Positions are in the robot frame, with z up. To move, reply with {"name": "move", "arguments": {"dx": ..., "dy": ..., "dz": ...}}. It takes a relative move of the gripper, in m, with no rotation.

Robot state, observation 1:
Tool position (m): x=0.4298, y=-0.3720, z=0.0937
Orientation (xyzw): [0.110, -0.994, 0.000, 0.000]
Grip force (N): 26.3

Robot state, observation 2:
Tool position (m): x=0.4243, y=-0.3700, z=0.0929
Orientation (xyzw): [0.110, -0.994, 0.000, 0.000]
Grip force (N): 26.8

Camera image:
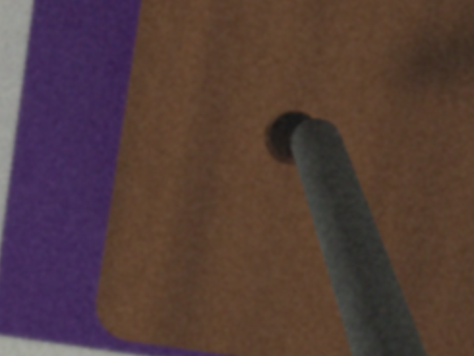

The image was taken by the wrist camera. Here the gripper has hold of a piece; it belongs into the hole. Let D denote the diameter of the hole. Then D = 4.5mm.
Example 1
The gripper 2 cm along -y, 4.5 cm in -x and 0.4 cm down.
{"name": "move", "arguments": {"dx": -0.0450, "dy": -0.0200, "dz": -0.0040}}
